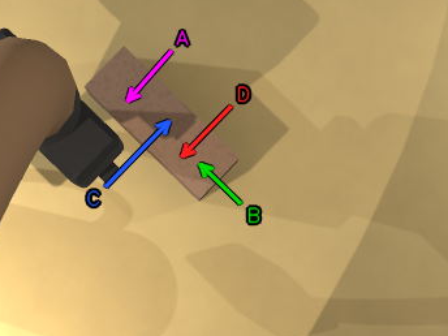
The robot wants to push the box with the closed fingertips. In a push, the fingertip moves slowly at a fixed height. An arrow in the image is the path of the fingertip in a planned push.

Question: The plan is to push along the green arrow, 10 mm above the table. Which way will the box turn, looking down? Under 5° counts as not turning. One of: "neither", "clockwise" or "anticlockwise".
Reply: neither
